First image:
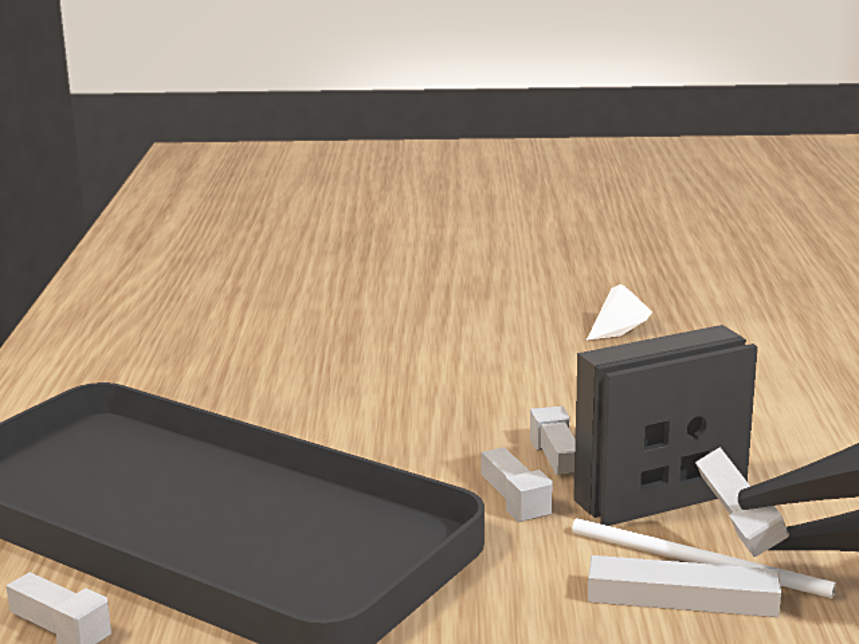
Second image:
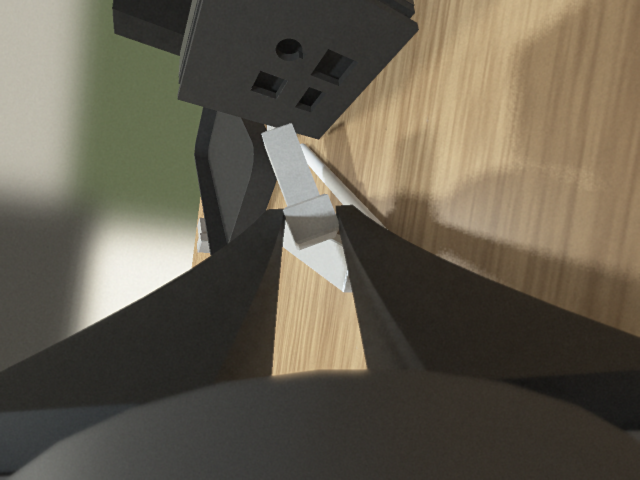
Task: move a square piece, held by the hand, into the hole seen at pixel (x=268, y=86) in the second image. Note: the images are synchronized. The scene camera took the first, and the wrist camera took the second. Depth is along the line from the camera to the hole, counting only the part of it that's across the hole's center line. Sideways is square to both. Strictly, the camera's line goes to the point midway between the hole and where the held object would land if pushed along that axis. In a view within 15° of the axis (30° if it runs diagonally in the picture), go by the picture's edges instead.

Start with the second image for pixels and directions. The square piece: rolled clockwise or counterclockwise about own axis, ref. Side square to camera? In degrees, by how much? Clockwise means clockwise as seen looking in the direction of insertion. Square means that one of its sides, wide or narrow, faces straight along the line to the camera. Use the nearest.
clockwise, 5 degrees
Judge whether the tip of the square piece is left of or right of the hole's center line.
right
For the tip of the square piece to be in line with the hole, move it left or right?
left
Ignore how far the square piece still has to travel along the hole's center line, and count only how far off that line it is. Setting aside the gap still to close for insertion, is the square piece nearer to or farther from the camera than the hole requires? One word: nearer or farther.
nearer
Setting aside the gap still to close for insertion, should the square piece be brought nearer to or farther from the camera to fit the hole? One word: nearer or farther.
farther
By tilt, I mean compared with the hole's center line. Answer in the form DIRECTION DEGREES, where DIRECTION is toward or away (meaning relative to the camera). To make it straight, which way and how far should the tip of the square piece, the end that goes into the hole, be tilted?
away 8
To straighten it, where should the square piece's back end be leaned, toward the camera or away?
It should be leaned toward the camera.
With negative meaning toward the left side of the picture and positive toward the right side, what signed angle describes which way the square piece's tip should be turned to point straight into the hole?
+18°
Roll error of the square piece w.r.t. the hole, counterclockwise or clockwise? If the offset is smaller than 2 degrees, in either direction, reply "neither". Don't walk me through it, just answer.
counterclockwise
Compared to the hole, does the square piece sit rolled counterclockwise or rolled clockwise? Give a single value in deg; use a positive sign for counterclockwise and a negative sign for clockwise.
30
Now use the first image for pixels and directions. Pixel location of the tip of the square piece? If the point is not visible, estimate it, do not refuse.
(710, 461)
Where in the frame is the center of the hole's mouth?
(656, 436)
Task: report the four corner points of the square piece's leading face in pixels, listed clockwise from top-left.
(696, 461), (718, 448), (723, 461), (702, 474)
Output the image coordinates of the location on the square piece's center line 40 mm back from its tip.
(761, 528)
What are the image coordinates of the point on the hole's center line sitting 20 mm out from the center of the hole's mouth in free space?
(681, 454)
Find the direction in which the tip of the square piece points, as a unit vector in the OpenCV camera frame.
[-0.39, -0.62, 0.68]
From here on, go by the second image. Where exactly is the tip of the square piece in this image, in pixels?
(277, 134)
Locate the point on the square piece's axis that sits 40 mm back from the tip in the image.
(312, 227)
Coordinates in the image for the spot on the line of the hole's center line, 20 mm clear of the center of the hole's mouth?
(269, 123)
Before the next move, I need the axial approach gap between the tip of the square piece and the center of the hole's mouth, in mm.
30 mm
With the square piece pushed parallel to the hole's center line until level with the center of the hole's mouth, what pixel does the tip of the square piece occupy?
(275, 74)
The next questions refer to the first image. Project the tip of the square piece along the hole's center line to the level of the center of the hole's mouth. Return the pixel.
(671, 432)
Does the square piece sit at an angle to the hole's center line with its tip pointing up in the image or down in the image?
up
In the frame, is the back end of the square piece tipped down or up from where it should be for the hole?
down
